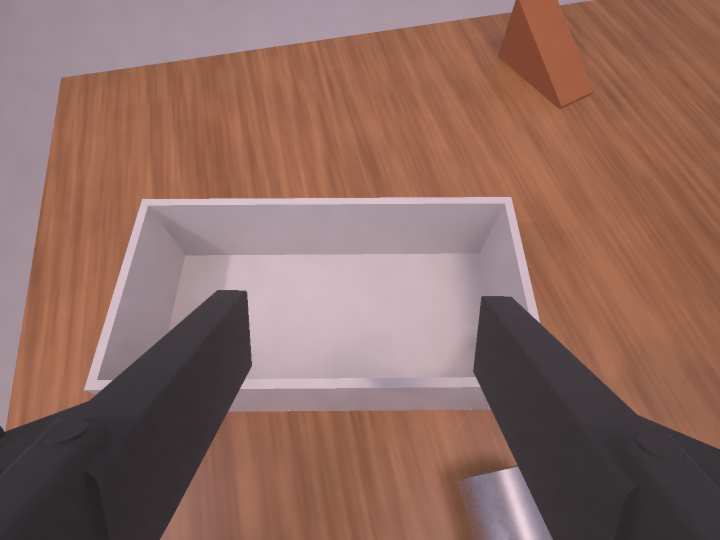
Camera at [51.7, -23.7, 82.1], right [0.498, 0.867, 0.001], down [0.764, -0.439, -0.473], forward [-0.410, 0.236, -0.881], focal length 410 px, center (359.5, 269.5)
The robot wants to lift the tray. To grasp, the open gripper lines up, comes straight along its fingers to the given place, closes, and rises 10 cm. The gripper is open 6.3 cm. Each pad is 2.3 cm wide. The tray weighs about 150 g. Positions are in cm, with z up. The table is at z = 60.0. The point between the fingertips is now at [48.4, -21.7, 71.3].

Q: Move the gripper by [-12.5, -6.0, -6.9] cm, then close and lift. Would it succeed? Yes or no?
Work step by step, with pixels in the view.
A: Open fingertips: [79, 231] and [200, 234]
Their height above the table: 4.4 cm
Way in: clear.
The fingers overlap it by 2.5 cm from their tips.
Width at the pads: 0.4 cm
Once gripped, the pads press on it head-on.
Weight: about 150 g
Center of mass: [328, 310]
The pads can hold that.
Answer: Yes
